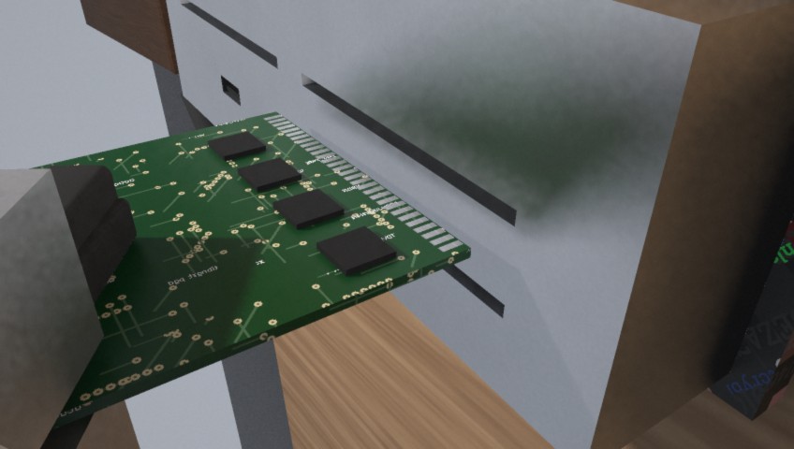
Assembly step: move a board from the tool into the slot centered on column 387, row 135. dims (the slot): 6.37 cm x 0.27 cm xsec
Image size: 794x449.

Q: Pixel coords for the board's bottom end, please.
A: [355, 170]
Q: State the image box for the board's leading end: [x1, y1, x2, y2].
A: [279, 112, 467, 253]
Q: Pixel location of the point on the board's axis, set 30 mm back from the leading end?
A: [185, 220]
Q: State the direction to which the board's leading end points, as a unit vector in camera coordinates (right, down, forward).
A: [0.83, -0.29, 0.48]
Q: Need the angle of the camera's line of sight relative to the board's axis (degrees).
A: 63°
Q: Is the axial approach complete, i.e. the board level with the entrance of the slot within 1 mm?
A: No
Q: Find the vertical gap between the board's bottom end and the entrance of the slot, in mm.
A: 5.6 mm
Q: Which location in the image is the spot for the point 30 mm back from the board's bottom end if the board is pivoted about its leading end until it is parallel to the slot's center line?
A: [186, 221]
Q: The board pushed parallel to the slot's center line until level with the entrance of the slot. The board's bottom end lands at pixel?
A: [382, 162]
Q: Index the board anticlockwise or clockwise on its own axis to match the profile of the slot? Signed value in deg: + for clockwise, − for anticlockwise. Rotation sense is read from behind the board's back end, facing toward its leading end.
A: 2
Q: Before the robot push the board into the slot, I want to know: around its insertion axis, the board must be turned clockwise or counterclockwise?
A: Clockwise
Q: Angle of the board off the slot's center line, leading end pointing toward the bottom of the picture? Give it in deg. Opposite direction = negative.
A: 0
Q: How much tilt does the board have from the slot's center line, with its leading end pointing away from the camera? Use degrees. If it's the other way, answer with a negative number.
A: 0
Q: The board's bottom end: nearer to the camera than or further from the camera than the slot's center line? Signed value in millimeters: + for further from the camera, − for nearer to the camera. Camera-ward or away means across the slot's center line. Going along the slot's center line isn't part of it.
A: 4.3
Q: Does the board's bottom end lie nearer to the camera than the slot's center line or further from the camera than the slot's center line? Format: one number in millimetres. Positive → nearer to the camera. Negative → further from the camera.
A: -4.3
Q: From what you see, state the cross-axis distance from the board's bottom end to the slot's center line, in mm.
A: 6.1 mm
